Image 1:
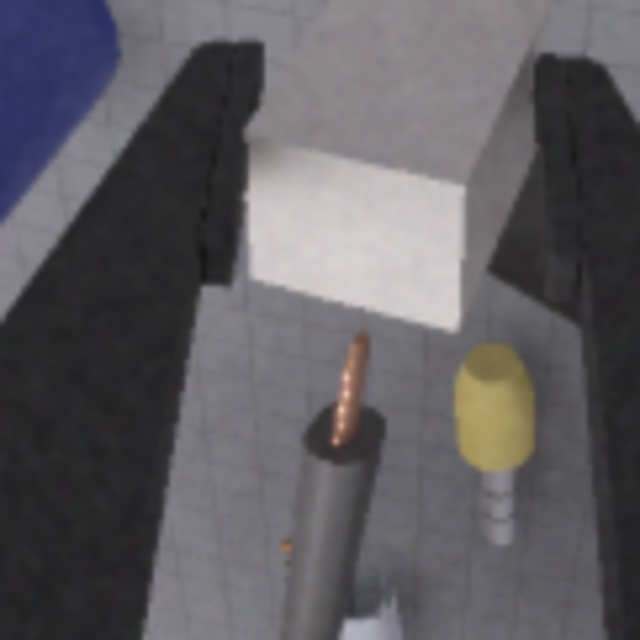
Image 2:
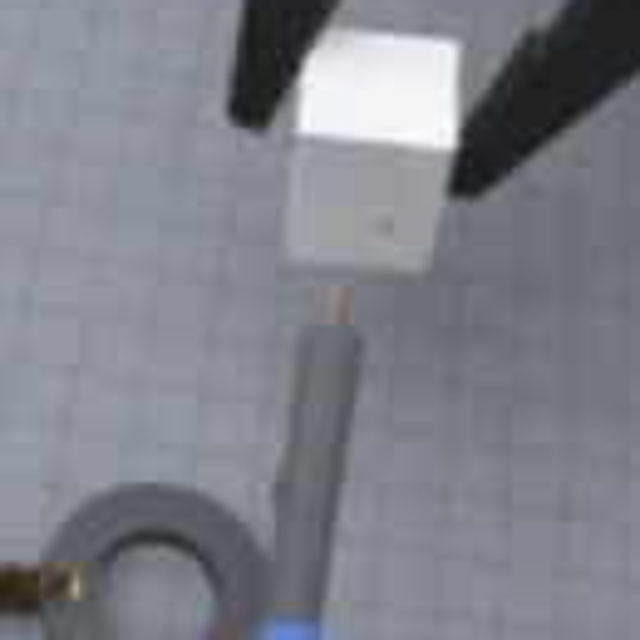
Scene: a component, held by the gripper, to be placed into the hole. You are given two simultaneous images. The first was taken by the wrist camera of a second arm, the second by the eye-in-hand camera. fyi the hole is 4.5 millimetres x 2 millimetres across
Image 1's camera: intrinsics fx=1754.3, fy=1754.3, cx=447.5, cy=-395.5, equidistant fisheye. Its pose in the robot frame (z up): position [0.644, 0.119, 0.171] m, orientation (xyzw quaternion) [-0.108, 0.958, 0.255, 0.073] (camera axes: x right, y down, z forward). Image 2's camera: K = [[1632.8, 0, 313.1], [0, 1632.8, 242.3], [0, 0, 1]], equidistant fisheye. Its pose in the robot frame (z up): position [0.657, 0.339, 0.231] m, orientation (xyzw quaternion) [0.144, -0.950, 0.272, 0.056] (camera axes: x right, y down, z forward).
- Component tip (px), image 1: (360, 337)
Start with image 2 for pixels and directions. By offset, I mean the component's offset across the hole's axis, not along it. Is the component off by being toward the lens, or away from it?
Toward the lens, 8 mm.
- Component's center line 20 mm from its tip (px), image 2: (320, 416)
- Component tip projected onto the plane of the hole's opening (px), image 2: (346, 185)
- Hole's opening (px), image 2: (382, 228)
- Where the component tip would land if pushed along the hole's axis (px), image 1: (359, 227)
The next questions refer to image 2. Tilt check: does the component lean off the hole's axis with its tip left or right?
Right
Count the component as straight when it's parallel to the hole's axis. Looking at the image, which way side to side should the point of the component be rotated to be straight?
Left
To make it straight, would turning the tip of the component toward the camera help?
Yes
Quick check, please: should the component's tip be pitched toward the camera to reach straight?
Yes
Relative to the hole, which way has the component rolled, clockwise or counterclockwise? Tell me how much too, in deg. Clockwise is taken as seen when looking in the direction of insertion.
Unclear from this view: probably between 24° clockwise and 12° counterclockwise. A closer look or another angle would help.
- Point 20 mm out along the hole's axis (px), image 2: (374, 373)
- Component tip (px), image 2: (339, 285)
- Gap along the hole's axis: 14 mm
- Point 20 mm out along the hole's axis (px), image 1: (439, 339)
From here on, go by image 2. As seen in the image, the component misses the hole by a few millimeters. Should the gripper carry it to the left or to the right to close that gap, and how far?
To the right, 5 mm
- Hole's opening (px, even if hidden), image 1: (444, 185)
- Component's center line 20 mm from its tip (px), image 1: (333, 501)
